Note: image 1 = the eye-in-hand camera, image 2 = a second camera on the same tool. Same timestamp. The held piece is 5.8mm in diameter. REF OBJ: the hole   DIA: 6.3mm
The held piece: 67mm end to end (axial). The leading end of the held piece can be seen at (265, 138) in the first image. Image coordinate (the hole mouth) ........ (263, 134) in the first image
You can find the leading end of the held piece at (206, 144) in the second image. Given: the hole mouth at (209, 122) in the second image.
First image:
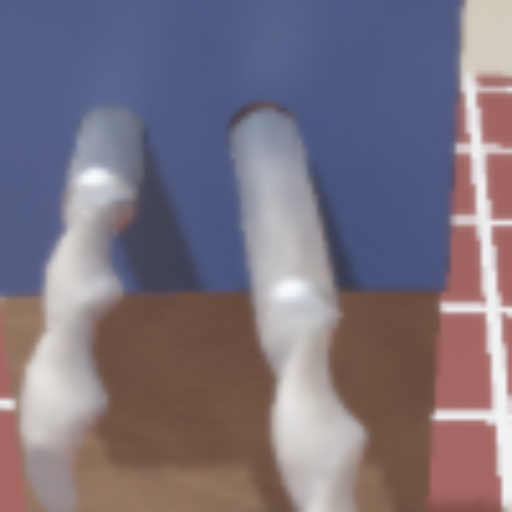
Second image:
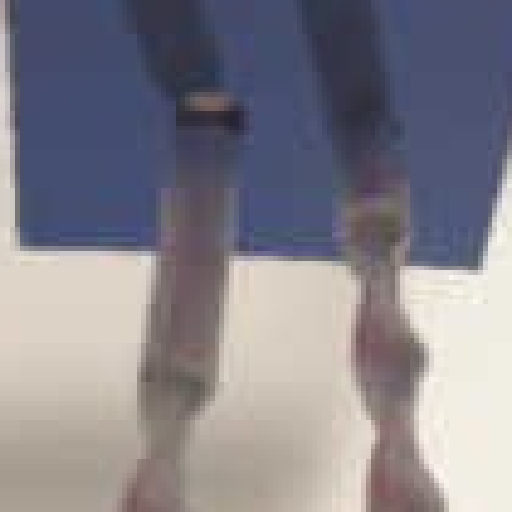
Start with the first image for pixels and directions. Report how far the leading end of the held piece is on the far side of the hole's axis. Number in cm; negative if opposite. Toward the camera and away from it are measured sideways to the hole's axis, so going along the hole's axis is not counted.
-0.07
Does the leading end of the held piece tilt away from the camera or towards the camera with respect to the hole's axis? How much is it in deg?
towards, 1°
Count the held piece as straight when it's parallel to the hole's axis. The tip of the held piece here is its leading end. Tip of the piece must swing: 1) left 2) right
2
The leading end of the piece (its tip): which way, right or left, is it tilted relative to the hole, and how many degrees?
Left, 4°
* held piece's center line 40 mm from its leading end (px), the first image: (313, 402)
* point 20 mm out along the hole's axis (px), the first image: (263, 242)
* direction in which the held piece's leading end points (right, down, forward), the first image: [-0.10, -0.67, 0.73]
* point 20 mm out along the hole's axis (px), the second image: (211, 275)
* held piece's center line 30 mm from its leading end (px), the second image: (176, 392)
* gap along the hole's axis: 0.24 cm
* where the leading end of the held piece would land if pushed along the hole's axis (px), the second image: (206, 128)
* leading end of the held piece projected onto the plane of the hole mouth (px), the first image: (265, 127)
